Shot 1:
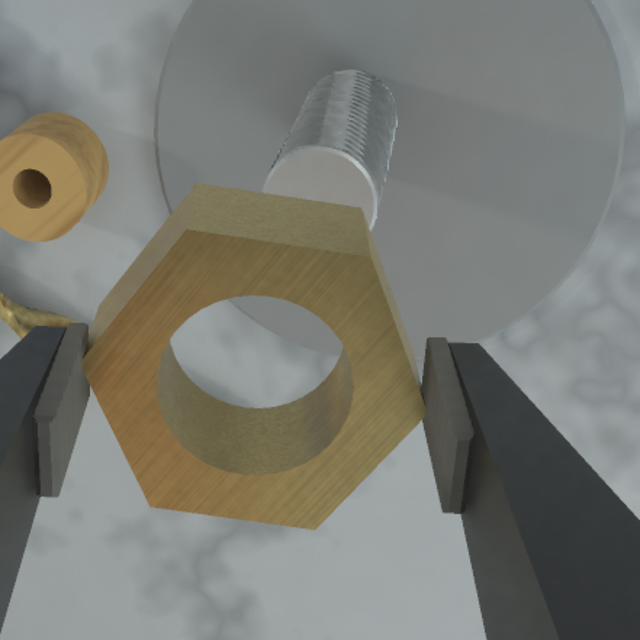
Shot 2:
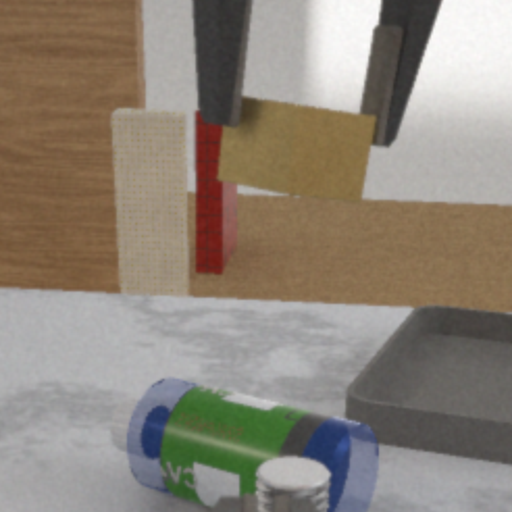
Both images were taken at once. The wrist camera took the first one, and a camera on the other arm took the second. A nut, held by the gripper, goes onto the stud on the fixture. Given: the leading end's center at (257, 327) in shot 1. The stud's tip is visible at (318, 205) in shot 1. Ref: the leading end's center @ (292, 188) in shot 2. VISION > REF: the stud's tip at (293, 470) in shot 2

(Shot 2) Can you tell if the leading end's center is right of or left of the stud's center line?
left

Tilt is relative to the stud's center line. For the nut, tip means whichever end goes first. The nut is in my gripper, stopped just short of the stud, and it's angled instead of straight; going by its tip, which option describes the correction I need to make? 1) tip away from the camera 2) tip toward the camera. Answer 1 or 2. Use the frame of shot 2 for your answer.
1

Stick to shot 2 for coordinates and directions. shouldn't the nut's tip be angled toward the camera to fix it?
no

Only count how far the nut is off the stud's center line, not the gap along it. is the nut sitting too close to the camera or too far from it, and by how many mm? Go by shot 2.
too far from the camera, 3.7 mm

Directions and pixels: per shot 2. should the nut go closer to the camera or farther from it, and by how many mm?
closer to the camera, 3.7 mm
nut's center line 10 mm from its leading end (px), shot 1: (255, 371)
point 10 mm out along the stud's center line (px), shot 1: (310, 229)
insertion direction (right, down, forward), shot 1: [0.16, -0.48, 0.86]
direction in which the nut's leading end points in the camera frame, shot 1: [0.02, -0.48, 0.88]
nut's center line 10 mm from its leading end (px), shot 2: (300, 127)
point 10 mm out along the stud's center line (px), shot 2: (295, 425)
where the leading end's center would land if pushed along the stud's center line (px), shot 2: (281, 463)
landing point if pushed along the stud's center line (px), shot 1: (318, 171)

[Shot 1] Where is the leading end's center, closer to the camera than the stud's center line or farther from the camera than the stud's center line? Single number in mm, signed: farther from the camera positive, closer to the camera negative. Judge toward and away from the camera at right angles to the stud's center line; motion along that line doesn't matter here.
-4.3

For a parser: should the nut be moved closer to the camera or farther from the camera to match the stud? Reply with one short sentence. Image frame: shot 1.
It should be moved farther from the camera.

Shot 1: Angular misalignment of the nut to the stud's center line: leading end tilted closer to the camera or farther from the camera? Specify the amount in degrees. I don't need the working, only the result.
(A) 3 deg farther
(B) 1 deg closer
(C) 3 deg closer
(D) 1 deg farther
A
